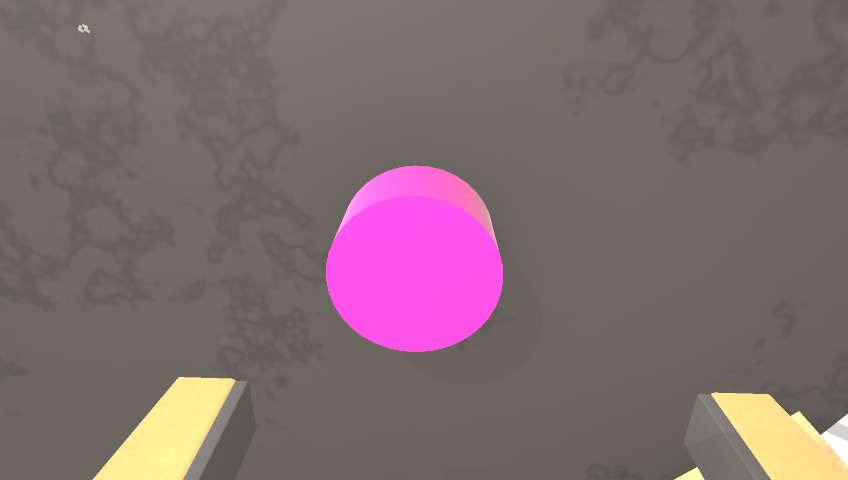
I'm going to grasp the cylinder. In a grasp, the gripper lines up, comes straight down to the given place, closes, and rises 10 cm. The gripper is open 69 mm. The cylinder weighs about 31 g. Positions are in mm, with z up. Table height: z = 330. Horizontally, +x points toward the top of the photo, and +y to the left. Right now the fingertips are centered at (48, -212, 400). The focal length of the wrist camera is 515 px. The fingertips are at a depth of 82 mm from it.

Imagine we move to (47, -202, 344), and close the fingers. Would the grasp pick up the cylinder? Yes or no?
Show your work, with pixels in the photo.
Open fingertips: (287, 256) and (553, 263)
Their height above the table: 14 mm
Way in: clear.
The fingers overlap it by 10 mm from their tips.
Width at the pads: 42 mm
Once gripped, the pads press on it head-on.
Weight: about 31 g
Center of mass: (416, 257), 1 mm horizontally from the middle of where it's gripped
The pads can hold that.
Answer: Yes

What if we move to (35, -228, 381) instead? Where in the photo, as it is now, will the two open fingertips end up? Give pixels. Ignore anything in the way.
(373, 387) and (714, 397)

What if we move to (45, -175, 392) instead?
(64, 384) and (453, 395)

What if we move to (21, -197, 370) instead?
(246, 400) and (540, 408)

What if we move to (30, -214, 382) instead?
(305, 411) and (641, 421)

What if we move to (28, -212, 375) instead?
(305, 393) and (619, 402)

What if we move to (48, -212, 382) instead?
(283, 338) and (646, 348)
